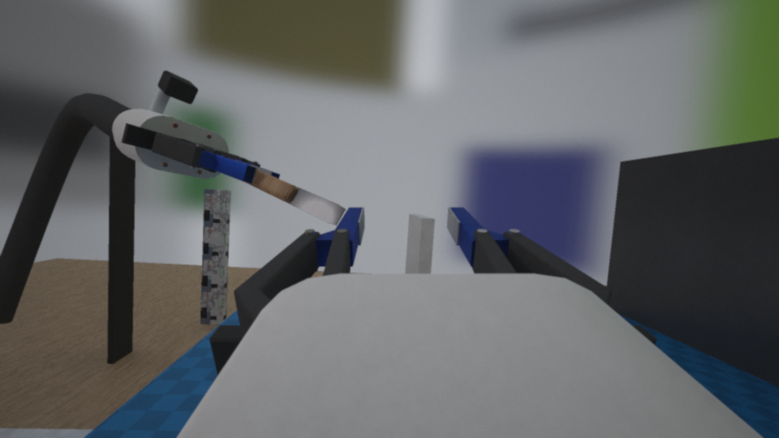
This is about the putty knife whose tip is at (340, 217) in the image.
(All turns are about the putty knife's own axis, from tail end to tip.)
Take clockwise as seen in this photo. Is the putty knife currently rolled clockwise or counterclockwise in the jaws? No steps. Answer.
Clockwise
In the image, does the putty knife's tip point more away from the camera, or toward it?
Toward
